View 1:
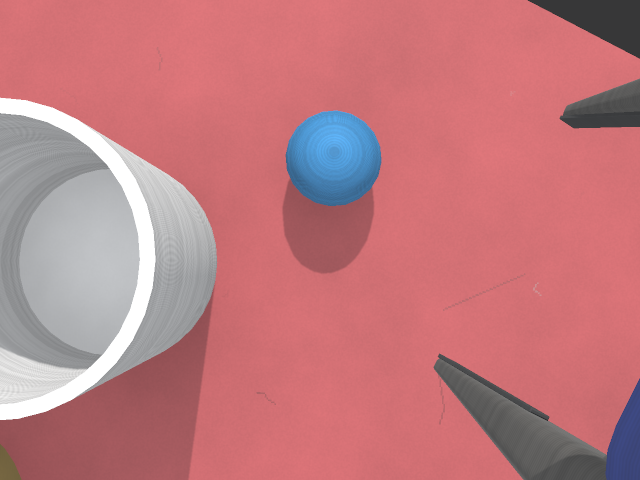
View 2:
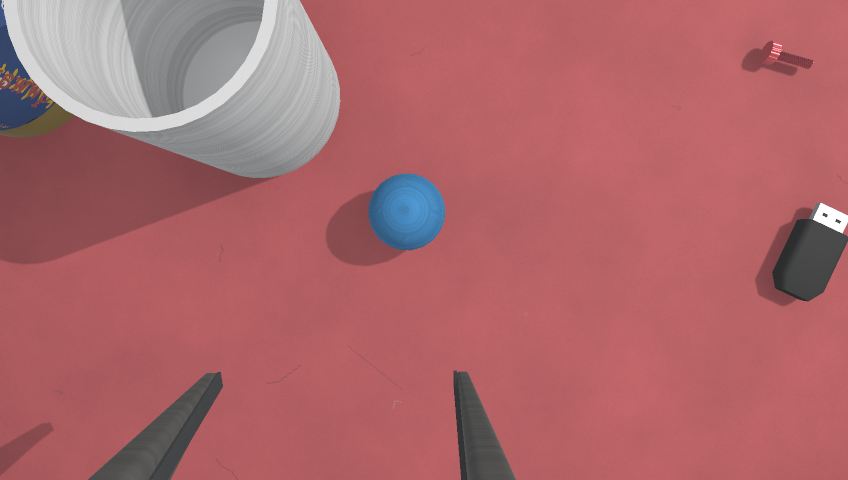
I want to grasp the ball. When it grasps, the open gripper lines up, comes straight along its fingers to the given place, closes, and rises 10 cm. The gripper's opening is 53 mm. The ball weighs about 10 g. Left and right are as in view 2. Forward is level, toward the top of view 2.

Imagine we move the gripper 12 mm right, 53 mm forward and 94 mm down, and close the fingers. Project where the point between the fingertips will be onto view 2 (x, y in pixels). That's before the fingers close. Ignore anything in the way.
(406, 188)

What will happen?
It slips out of the fingers as they lift.
